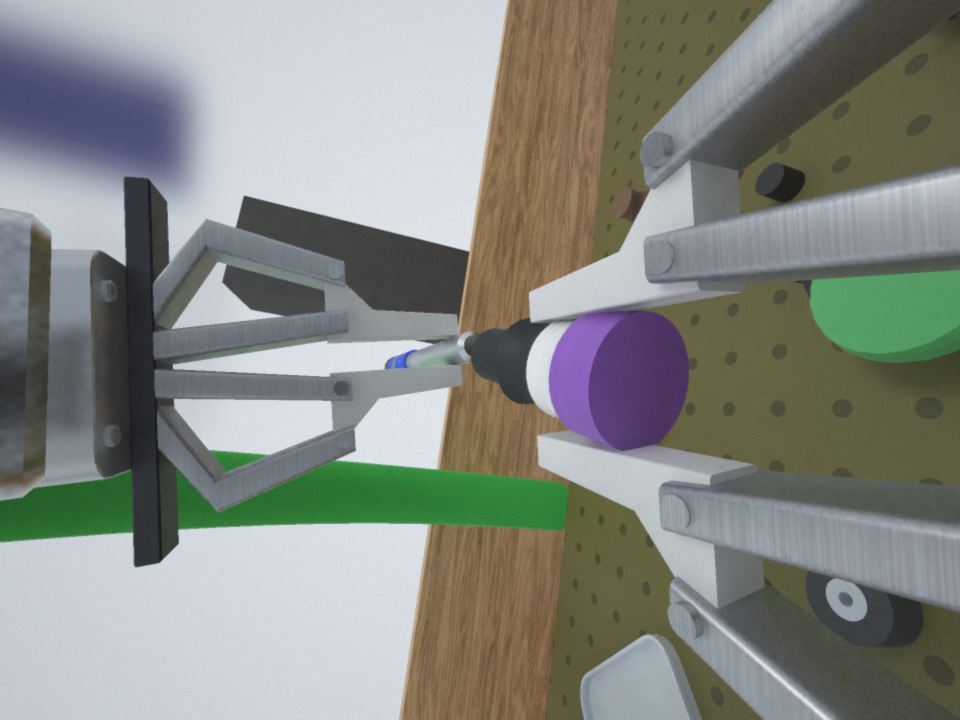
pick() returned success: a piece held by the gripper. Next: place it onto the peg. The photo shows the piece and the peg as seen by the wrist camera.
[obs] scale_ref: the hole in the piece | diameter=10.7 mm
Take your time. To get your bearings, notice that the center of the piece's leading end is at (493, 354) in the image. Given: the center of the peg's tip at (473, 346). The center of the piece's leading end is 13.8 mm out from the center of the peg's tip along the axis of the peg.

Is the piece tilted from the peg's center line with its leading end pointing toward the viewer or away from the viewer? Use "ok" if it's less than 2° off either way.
ok
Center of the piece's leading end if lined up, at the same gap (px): (493, 340)
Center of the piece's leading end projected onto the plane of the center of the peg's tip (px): (473, 358)
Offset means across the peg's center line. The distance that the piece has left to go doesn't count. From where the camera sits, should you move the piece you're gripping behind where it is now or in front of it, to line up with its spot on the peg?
Behind
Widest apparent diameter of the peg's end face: 22 px
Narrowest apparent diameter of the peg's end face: 20 px
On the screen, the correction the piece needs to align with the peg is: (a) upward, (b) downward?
(a) upward
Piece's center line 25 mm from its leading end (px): (547, 364)
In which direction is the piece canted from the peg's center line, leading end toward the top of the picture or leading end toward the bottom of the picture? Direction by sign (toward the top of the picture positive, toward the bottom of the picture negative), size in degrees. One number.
12
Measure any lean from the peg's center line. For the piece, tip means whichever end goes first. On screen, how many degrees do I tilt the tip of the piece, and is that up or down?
12°, down
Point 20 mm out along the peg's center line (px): (504, 337)
